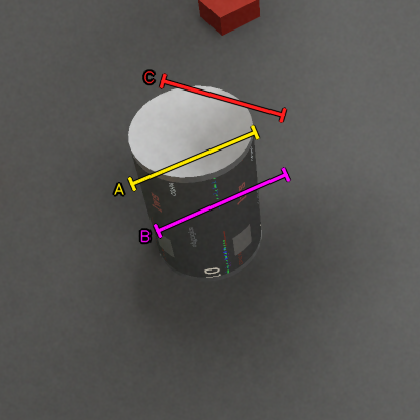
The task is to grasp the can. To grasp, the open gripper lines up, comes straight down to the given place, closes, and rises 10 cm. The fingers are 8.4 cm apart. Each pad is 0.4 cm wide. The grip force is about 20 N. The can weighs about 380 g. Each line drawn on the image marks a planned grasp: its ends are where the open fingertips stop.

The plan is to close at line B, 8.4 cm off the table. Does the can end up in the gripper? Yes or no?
No
